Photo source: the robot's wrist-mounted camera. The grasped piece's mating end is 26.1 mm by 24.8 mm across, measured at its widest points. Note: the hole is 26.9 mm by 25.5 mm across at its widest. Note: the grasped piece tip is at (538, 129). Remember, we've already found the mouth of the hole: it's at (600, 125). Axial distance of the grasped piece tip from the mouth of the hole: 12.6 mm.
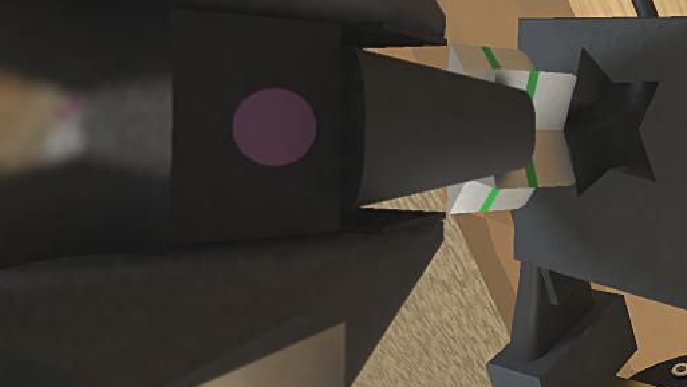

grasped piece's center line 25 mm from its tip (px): (383, 128)
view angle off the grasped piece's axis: 58°
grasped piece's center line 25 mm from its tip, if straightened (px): (412, 144)
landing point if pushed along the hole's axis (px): (584, 123)
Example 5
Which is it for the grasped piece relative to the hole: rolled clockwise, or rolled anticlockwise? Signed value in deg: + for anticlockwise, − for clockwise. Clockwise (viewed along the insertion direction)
6
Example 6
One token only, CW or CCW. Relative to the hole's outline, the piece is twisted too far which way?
CCW
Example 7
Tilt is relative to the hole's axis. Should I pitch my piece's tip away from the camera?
Yes.
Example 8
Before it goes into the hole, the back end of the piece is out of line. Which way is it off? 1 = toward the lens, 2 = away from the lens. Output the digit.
2
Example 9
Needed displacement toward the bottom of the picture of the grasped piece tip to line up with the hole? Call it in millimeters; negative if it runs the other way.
0.5
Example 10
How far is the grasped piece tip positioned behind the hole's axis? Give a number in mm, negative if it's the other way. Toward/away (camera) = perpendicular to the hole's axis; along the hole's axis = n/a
3.2
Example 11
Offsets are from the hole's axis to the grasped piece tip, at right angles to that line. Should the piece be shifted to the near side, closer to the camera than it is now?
Yes
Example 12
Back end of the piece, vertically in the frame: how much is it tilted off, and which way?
6°, up
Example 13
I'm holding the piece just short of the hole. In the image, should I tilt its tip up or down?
Up
